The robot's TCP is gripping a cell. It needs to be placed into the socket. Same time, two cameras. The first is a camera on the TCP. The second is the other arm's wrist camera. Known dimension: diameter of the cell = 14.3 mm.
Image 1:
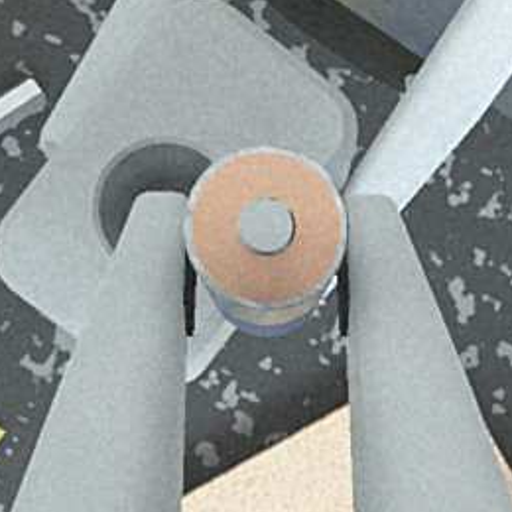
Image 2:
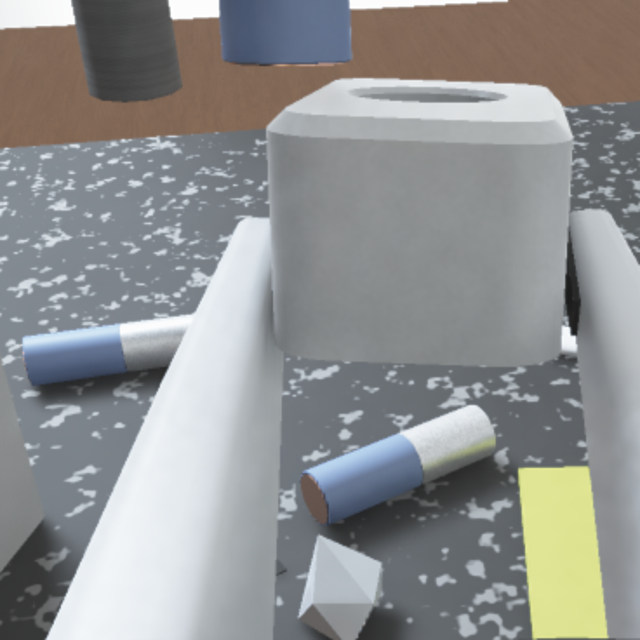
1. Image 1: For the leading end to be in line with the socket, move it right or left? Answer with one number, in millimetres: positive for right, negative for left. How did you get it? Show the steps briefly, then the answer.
Leading end at (266, 279), socket at (166, 209)
Gap along the axis ≈ 2.9 mm
Pushed straight in, it lands at (267, 281)
Its miss has a component of 101.1 px right
Scale that way ≈ 7.93 px/mm
Offset = 101.1 / 7.93 = 12.7 mm
Answer: -12.7
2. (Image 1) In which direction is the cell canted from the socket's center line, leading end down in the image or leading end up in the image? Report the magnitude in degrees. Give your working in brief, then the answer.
Leading end at (266, 279)
50 mm back along its center line: (266, 227)
If it were straight, that would be at (259, 213)
The difference has a component of 14.5 px down in the image
At about 11.63 px/mm, that's 14.5 / 11.63 = 1.2 mm
Its back end leans asin(1.2 / 50) = 1° that way, so its leading end points up in the image
Answer: up, 1°
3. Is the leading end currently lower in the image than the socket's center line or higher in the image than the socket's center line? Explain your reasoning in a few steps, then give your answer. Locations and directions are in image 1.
Leading end at (266, 279), socket at (166, 209)
Gap along the axis ≈ 2.9 mm
Pushed straight in, it lands at (267, 281)
Its miss has a component of 71.8 px down in the image
Scale that way ≈ 7.89 px/mm
Offset = 71.8 / 7.89 = 9.1 mm
Answer: lower
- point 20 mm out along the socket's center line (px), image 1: (149, 178)
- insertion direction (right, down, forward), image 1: [-0.07, -0.01, 1.00]
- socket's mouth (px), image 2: (427, 94)
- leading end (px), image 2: (287, 62)
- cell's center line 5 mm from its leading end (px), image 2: (285, 15)
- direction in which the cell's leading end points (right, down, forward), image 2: [-0.01, 0.94, 0.35]
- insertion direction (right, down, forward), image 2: [-0.03, 0.93, 0.36]
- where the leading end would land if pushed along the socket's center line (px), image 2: (288, 89)
